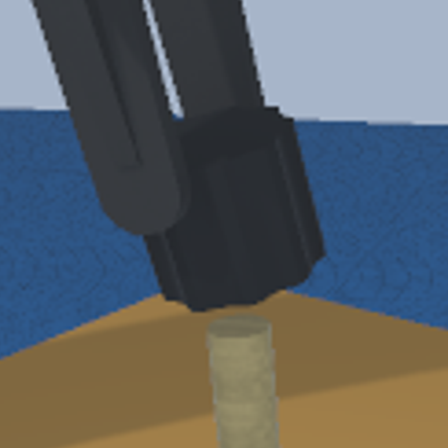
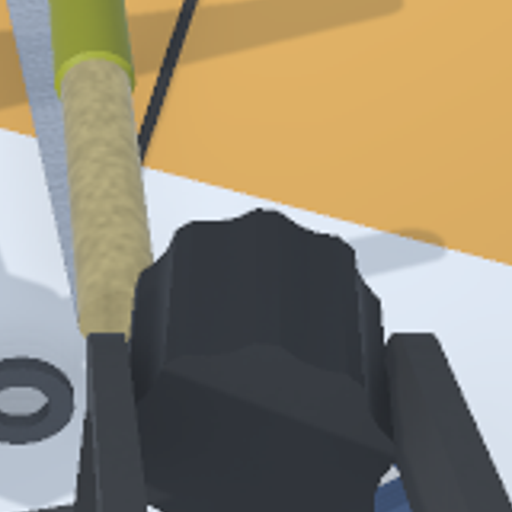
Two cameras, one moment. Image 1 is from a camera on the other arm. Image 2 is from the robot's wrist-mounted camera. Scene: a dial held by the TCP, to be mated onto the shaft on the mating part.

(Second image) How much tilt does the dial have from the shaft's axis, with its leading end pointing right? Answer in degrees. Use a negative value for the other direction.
8

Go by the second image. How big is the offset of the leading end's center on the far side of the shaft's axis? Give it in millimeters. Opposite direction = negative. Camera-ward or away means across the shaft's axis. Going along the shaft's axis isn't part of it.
-2.0

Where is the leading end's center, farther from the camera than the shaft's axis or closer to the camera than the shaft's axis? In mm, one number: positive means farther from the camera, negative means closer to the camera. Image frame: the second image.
-2.0

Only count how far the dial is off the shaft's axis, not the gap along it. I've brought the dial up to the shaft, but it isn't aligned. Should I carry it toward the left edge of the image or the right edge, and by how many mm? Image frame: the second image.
The left edge, 11.7 mm

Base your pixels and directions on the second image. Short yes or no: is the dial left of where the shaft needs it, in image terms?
No

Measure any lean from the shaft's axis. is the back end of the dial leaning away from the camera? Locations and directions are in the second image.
no

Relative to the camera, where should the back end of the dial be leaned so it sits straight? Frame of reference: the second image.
Away from the camera
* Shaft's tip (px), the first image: [238, 326]
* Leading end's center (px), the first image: [244, 270]
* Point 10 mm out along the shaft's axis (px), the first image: [231, 243]
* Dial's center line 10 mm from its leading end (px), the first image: [222, 196]
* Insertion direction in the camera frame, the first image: [0.03, 0.93, 0.36]
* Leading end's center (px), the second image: [256, 309]
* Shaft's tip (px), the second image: [120, 321]
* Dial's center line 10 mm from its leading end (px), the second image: [255, 387]
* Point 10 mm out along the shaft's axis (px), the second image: [129, 411]
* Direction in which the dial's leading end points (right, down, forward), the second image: [0.15, -0.41, 0.90]
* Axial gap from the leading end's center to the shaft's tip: 2.6 mm
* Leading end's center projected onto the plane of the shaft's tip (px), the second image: [251, 287]
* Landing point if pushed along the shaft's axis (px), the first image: [245, 289]

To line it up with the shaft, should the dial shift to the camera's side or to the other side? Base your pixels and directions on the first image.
the camera's side

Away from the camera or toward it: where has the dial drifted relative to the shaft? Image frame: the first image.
Away from it

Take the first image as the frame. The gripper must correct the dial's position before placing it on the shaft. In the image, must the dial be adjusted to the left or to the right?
To the left

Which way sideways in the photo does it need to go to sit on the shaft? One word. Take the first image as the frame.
left
